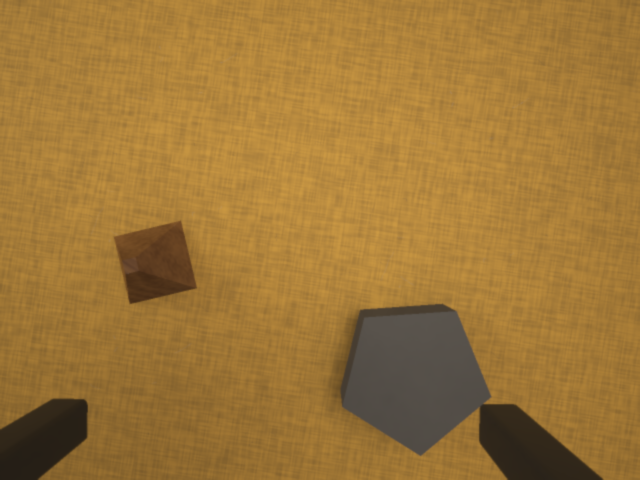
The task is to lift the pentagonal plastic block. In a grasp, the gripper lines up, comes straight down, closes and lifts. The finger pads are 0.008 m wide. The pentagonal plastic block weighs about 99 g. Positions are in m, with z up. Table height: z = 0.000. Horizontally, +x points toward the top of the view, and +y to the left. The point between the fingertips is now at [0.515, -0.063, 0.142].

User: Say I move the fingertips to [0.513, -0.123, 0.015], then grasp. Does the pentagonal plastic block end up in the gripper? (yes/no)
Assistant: yes

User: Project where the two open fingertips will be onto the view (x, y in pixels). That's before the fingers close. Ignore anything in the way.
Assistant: [325, 322] and [497, 324]
